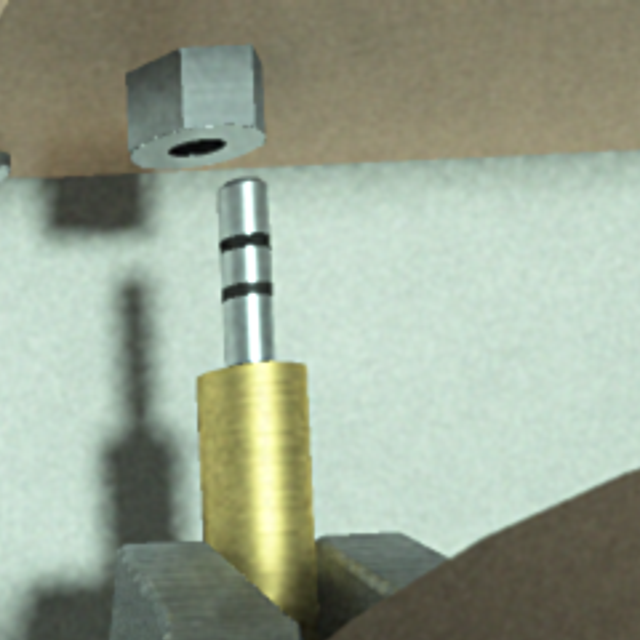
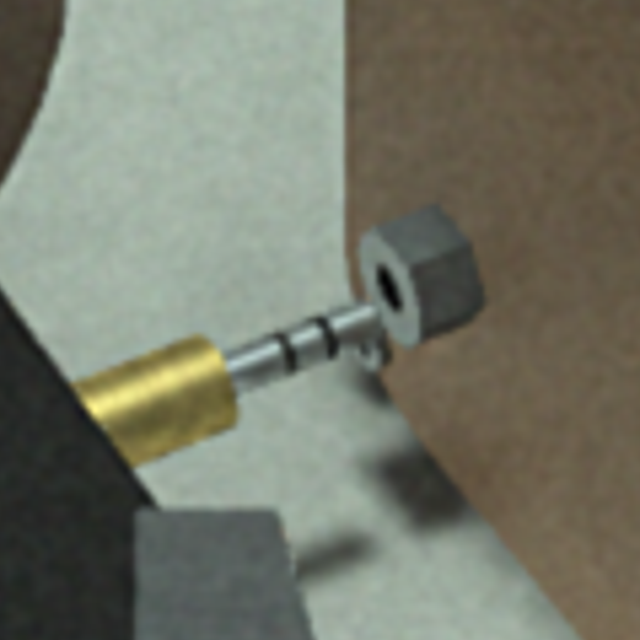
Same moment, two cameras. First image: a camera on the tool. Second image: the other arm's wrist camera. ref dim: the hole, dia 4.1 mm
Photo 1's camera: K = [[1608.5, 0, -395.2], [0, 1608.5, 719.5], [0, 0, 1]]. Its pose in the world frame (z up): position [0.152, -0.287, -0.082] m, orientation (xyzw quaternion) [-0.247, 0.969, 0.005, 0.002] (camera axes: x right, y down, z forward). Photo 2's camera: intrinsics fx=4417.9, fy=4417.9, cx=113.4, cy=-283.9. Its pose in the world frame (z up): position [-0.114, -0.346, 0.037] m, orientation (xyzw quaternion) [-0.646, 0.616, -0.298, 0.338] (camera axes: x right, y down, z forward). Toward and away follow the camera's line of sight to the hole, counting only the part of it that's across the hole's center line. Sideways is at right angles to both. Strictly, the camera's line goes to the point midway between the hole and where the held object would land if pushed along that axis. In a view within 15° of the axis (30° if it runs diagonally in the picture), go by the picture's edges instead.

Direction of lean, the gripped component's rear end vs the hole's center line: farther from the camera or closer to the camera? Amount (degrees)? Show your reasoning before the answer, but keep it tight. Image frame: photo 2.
Tip at [375, 317]
20 mm back along its center line: [143, 409]
If it were straight, that would be at [143, 409]
The difference has a component of 0.4 px closer to the camera
At about 4.15 px/mm, that's 0.4 / 4.15 = 0.1 mm
Its rear end leans asin(0.1 / 20) = 0° that way
=> 0 degrees
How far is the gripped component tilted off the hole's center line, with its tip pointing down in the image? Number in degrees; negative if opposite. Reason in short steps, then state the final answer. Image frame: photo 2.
Tip at [375, 317]
20 mm back along its center line: [143, 409]
If it were straight, that would be at [143, 409]
The difference has a component of 0.0 px down in the image
At about 13.52 px/mm, that's 0.0 / 13.52 = 0.0 mm
Its rear end leans asin(0.0 / 20) = 0° that way
=> 0
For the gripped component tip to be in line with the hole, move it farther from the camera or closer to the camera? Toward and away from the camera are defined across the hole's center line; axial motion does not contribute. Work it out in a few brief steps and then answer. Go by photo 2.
Photo 2: tip at [375, 317], hole at [389, 288]
Photo 1: tip at [242, 182], hole at [197, 147]
Let g be the gap along the axis, d the offset away from photo 2's camera, and s the offset downward in photo 2
s ≈ 1.6 mm
In photo 2 it looks 1.8 mm out along the axis: 0.93 g + 0.37 d = 1.8
In photo 1 it looks 3.0 mm across the axis (right is positive): -0.88 d + 0.47 s = 3.0
Solving: g = 3.0 mm, d = -2.6 mm
=> farther
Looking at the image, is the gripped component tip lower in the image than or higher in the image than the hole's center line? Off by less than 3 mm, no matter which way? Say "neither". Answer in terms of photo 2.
neither
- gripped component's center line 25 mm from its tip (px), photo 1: [257, 522]
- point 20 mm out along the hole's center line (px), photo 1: [208, 418]
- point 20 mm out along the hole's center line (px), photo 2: [161, 379]
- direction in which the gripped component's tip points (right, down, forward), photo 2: [0.89, -0.30, 0.36]
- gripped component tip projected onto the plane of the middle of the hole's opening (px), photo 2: [408, 303]
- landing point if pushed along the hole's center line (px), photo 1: [240, 141]
